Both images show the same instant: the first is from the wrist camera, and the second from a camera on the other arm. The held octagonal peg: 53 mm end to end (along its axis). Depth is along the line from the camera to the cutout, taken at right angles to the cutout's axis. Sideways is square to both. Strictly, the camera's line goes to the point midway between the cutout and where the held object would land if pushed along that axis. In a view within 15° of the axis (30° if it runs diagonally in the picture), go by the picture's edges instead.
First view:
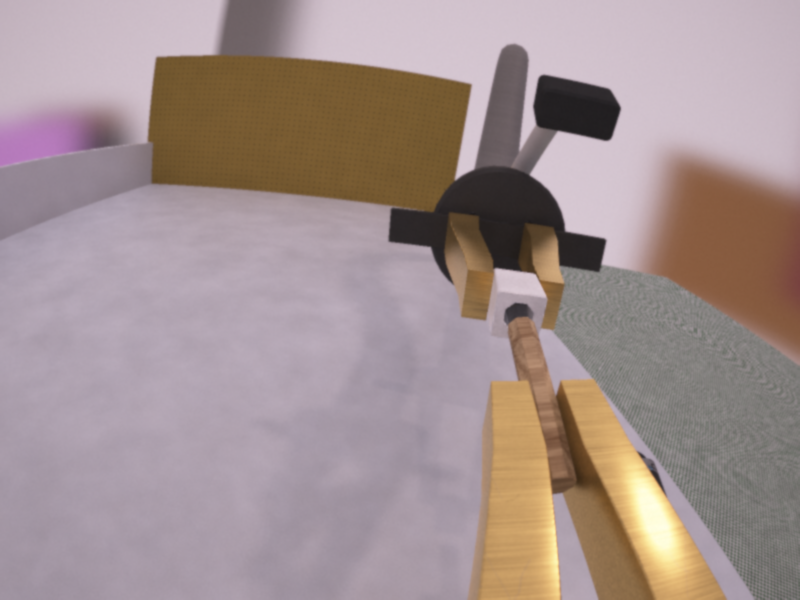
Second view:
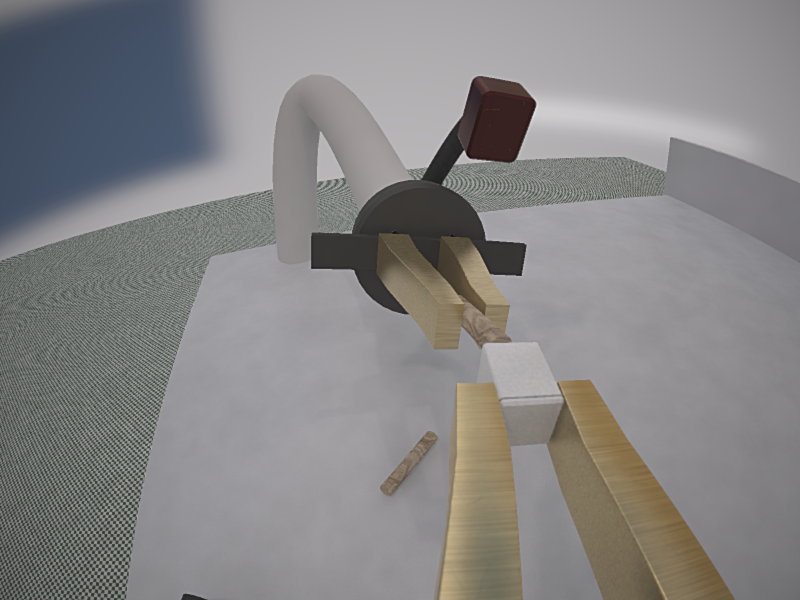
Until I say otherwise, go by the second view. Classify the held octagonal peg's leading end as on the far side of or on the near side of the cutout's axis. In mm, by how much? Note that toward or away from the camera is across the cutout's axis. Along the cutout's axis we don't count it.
far side, 0.1 mm

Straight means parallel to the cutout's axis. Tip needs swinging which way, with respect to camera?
Away from the camera.

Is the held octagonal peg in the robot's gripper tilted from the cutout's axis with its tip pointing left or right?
right

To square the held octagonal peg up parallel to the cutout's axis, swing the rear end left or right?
right
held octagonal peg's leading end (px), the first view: [520, 327]
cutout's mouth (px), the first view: [518, 317]
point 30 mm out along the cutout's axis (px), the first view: [531, 365]
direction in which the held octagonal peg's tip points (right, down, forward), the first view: [0.04, -0.61, 0.79]
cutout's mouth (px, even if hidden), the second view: [506, 364]
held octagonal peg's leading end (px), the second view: [501, 349]
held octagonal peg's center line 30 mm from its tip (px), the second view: [471, 320]
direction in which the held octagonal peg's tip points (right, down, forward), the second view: [0.14, 0.25, -0.96]
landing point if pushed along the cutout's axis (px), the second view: [507, 364]
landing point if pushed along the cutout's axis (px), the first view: [518, 317]
